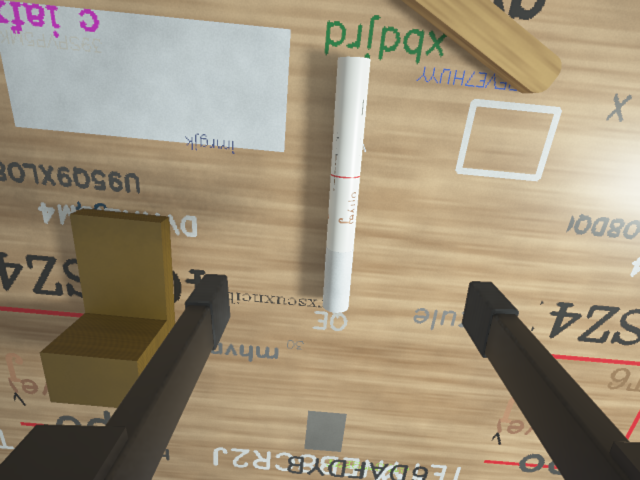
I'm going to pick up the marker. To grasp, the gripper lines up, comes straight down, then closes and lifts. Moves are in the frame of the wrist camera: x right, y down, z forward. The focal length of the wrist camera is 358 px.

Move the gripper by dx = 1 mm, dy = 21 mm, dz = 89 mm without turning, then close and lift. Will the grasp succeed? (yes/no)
yes

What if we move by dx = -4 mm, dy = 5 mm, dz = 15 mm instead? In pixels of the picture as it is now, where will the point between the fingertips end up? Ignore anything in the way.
(334, 305)

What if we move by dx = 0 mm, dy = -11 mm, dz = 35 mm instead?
(341, 266)

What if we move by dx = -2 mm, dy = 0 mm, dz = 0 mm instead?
(341, 299)

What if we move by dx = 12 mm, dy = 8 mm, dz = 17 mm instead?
(369, 312)
